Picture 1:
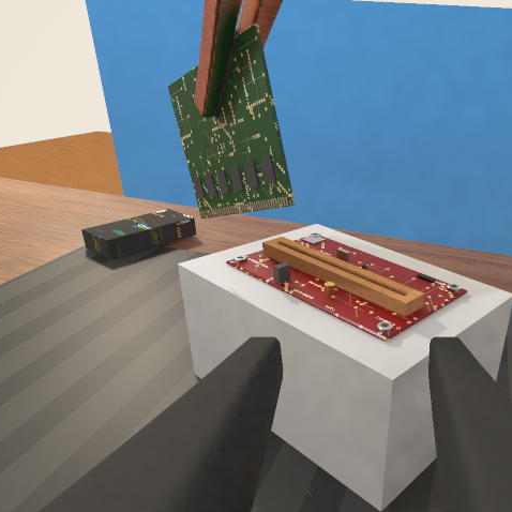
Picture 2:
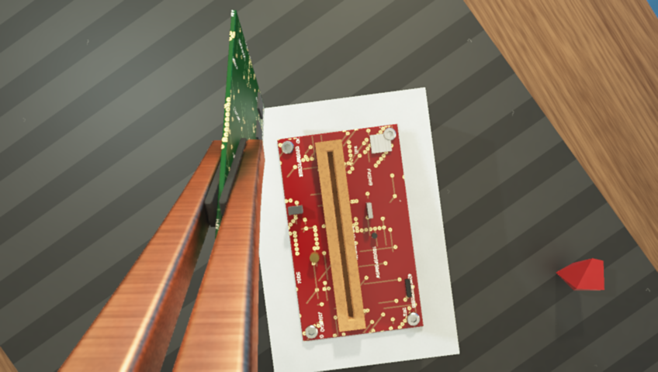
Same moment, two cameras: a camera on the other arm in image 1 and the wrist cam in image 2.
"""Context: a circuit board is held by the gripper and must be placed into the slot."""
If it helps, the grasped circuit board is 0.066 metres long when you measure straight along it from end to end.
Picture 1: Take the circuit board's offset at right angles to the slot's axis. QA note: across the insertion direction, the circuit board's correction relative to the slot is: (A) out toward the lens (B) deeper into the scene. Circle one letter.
B

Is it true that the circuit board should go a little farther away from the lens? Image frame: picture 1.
Yes

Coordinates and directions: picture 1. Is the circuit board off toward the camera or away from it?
toward

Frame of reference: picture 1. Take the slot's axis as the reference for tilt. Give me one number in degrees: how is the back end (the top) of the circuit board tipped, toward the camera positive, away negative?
-16°

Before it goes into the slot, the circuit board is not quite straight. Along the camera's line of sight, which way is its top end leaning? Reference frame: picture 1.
Away from the camera

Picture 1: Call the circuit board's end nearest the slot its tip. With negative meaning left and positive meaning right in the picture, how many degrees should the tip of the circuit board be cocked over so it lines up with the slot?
-10°

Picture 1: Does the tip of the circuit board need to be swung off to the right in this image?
No.

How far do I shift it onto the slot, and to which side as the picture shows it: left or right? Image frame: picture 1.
44.8 mm to the right
